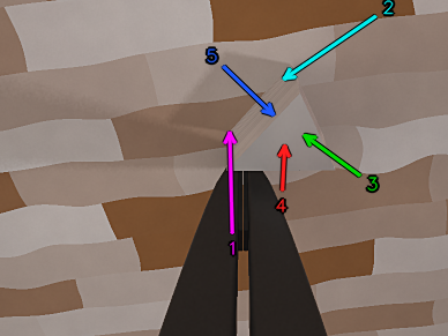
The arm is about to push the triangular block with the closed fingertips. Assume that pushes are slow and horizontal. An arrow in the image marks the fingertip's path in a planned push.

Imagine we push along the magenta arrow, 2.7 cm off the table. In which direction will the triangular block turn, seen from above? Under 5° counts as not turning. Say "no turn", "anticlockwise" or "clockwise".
clockwise
